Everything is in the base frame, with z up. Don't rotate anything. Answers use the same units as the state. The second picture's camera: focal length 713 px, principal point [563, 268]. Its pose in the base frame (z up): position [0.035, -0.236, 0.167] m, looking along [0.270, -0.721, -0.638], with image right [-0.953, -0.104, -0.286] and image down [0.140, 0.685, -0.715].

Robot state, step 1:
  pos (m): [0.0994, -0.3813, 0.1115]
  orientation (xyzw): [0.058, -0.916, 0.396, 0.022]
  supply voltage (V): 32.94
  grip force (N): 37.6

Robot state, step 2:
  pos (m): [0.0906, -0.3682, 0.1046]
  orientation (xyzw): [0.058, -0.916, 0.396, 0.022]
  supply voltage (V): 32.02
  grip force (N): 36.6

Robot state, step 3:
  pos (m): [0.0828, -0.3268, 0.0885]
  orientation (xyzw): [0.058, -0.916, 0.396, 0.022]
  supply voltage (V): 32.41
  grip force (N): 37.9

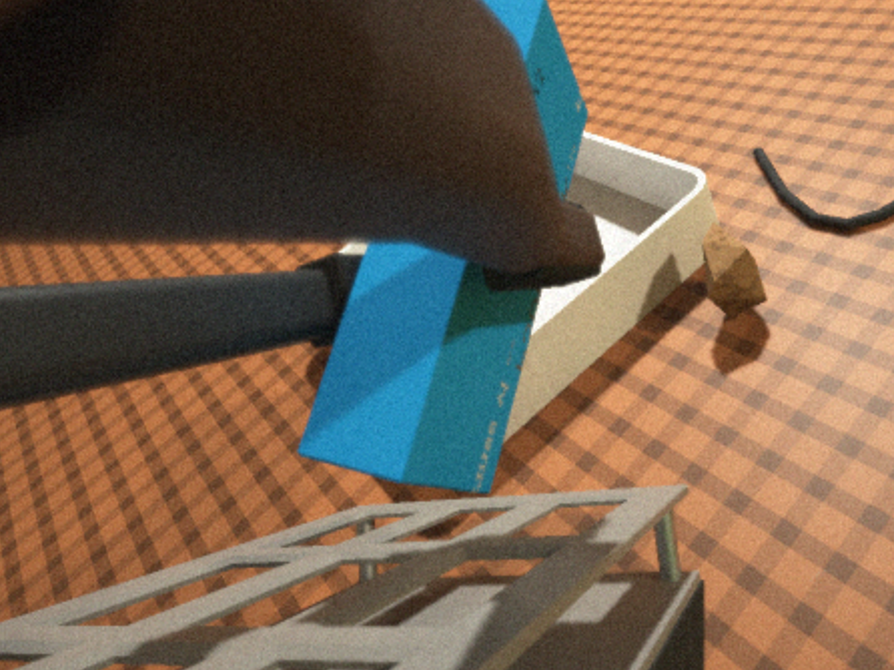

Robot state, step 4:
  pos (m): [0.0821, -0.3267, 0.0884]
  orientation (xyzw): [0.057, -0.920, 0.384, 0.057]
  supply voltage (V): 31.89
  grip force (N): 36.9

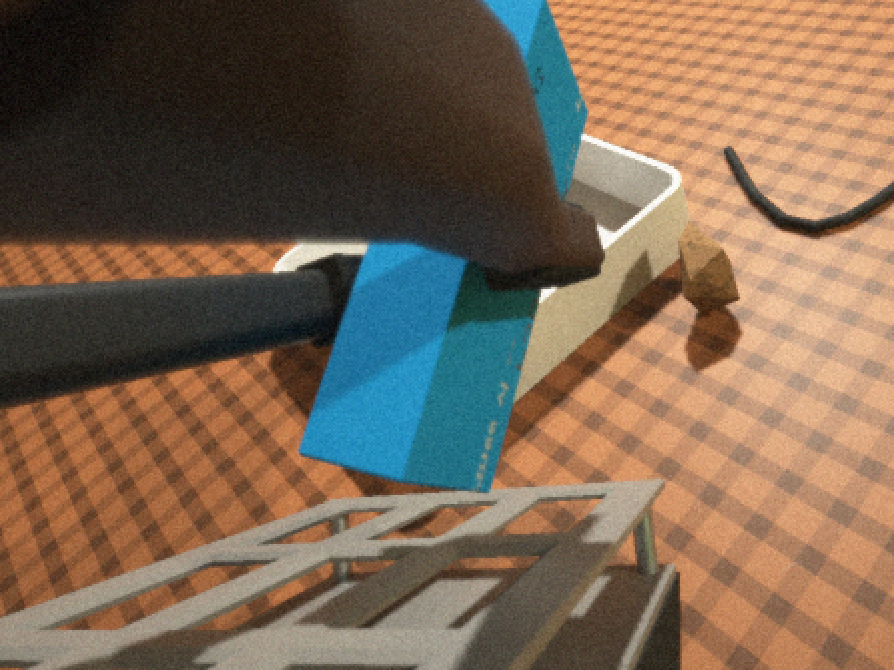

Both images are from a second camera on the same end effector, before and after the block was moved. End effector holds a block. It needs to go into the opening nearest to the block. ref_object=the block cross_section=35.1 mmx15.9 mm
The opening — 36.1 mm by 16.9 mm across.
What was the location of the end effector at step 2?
[0.0906, -0.3682, 0.1046]
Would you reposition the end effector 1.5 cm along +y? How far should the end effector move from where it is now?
[0.0000, 0.0150, 0.0000]
